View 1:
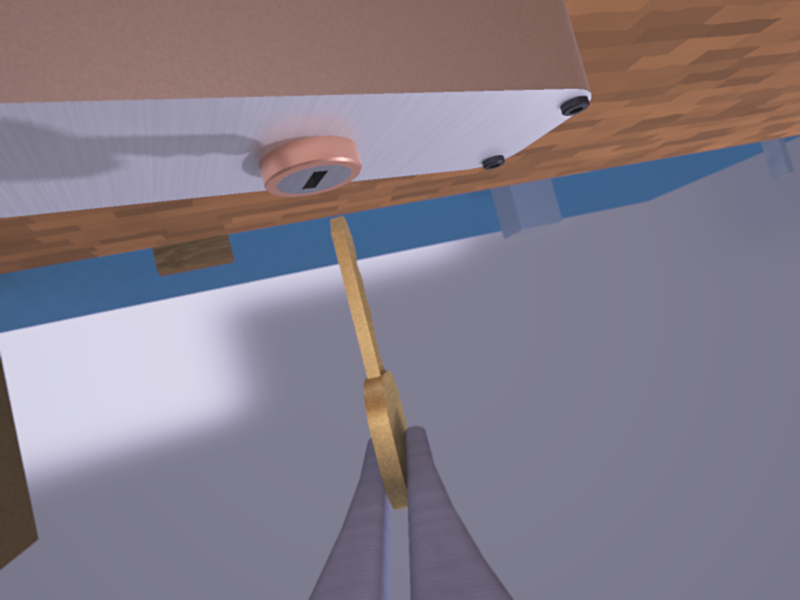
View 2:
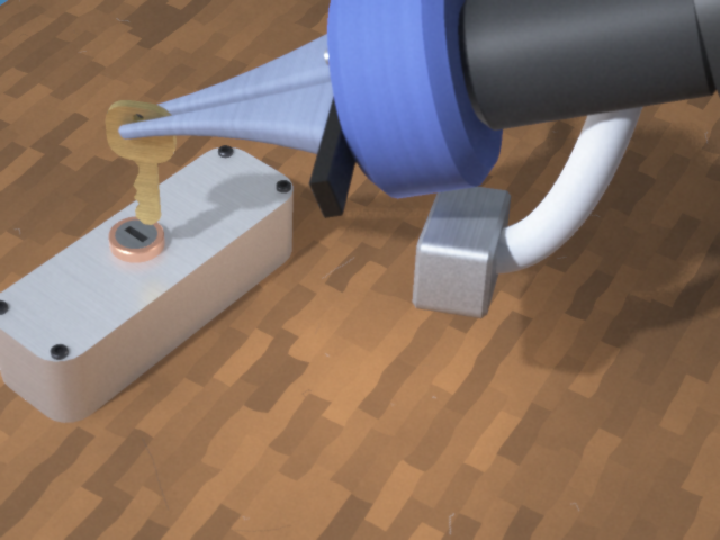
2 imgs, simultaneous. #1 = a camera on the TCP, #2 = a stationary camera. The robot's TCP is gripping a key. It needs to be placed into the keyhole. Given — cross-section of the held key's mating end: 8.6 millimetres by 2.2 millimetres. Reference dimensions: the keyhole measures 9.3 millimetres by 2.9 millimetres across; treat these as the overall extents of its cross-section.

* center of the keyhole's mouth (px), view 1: [314, 179]
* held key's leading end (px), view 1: [337, 218]
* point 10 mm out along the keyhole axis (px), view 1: [326, 229]
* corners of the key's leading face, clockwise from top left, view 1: [330, 219], [342, 215], [345, 218], [333, 221]
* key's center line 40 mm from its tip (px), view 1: [393, 438]
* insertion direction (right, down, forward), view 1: [-0.25, -0.97, 0.06]
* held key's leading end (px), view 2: [148, 222]
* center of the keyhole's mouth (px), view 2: [136, 234]
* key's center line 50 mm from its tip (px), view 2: [138, 106]
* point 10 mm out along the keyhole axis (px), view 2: [134, 212]
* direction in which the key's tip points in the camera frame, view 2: [-0.05, 0.71, 0.70]
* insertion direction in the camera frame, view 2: [-0.05, 0.71, 0.70]
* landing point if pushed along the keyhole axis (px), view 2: [150, 243]
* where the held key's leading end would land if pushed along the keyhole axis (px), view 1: [324, 166]
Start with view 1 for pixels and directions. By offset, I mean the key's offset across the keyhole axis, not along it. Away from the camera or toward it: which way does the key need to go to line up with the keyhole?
away
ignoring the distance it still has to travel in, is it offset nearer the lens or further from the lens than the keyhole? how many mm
nearer the lens, 6 mm
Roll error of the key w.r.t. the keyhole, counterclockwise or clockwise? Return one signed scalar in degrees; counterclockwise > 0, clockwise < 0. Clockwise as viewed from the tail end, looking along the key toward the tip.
30
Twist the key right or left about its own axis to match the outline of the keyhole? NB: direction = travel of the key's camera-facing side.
right
